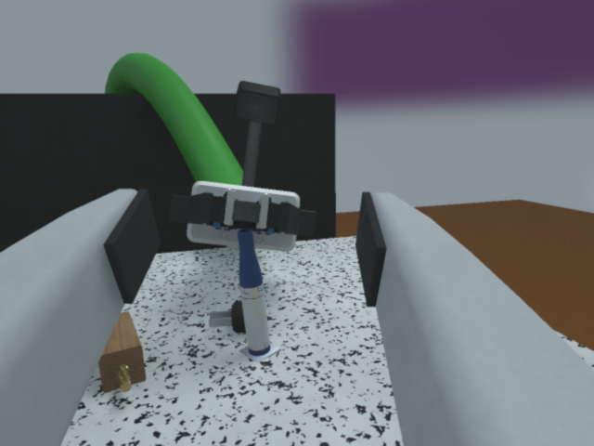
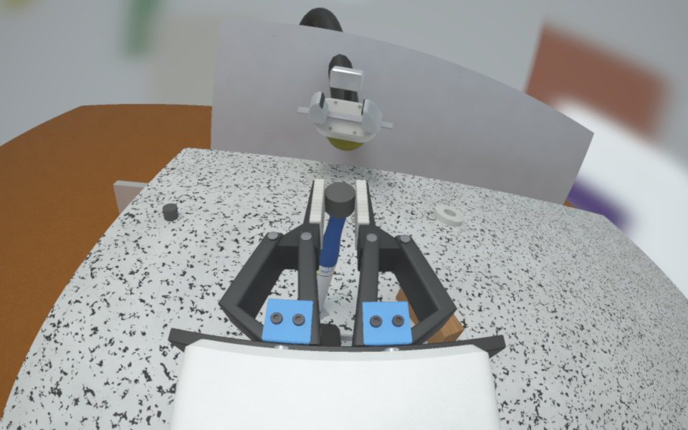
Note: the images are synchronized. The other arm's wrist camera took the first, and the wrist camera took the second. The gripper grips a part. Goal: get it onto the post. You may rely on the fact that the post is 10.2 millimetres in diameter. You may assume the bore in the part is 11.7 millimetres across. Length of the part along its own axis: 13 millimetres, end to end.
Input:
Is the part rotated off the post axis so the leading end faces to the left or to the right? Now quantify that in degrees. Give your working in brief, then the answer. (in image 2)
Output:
Leading end at (339, 208)
10 mm back along its center line: (340, 195)
If it were straight, that would be at (344, 192)
The difference has a component of 3.2 px to the left
At about 1.76 px/mm, that's 3.2 / 1.76 = 1.8 mm
Its tail end leans asin(1.8 / 10) = 10° that way, so its leading end points to the right
=> right, 10°

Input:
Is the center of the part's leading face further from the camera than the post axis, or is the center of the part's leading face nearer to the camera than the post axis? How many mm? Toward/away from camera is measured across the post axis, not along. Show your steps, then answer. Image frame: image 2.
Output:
Image 2: leading end at (339, 208), post at (339, 212)
Image 1: leading end at (245, 221), post at (244, 230)
Let g be the gap along the axis, d the offset away from image 2's camera, and s the offset to the right in image 2
s ≈ -0.5 mm
In image 2 it looks 2.7 mm out along the axis: 0.89 g + 0.46 d = 2.7
In image 1 it looks 6.2 mm out along the axis: 0.96 g - 0.27 d + 0.05 s = 6.2
Solving: g = 5.3 mm, d = -4.3 mm
=> nearer, 4.3 mm

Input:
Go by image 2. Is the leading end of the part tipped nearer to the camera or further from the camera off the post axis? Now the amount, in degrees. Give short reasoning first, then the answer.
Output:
Leading end at (339, 208)
10 mm back along its center line: (340, 195)
If it were straight, that would be at (344, 192)
The difference has a component of 2.2 px nearer to the camera
At about 0.71 px/mm, that's 2.2 / 0.71 = 3.1 mm
Its tail end leans asin(3.1 / 10) = 18° that way, so its leading end points further from the camera
=> further, 18°
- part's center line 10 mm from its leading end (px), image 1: (247, 206)
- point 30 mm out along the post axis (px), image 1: (239, 185)
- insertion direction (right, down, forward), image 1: [0.08, 0.96, 0.27]
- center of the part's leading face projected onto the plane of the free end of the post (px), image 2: (337, 215)
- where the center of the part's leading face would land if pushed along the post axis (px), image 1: (246, 228)
